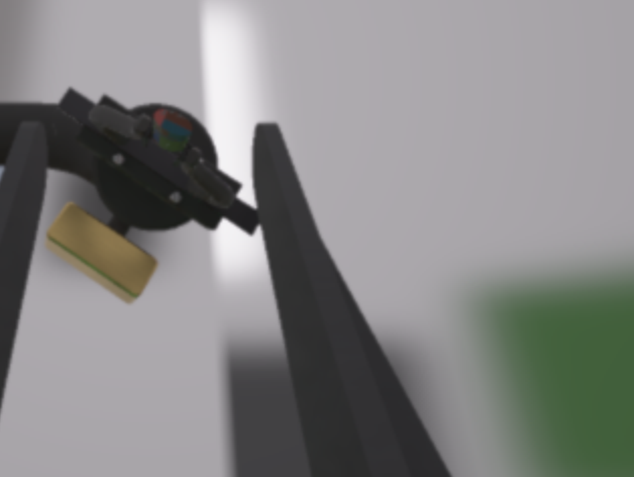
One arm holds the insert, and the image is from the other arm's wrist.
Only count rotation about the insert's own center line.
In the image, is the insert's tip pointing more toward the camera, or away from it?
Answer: toward
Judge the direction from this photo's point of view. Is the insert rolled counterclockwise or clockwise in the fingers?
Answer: counterclockwise
